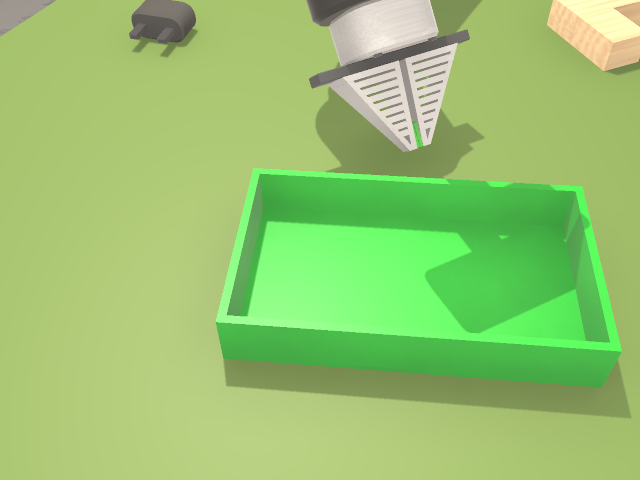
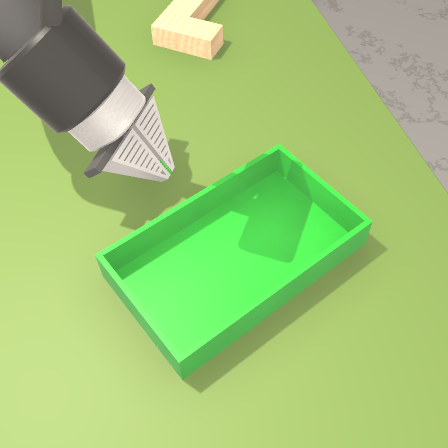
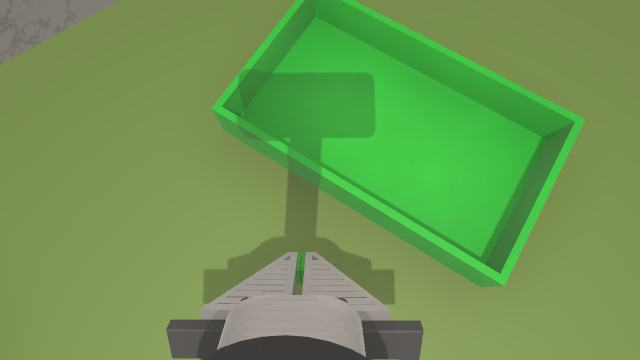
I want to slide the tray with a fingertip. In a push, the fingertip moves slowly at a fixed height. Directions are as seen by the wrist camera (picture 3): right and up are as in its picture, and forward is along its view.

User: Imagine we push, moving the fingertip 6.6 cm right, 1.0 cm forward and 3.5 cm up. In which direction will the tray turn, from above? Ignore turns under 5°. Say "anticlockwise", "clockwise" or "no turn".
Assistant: anticlockwise

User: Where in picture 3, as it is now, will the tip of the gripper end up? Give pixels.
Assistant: (427, 189)

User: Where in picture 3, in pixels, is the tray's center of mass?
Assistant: (390, 129)

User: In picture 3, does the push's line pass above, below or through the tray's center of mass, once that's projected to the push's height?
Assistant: Below it

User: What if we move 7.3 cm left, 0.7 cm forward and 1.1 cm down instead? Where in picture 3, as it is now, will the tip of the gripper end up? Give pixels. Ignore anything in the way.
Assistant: (162, 277)

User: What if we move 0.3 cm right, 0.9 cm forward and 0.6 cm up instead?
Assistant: (308, 244)

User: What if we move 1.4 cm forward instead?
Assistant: (303, 253)
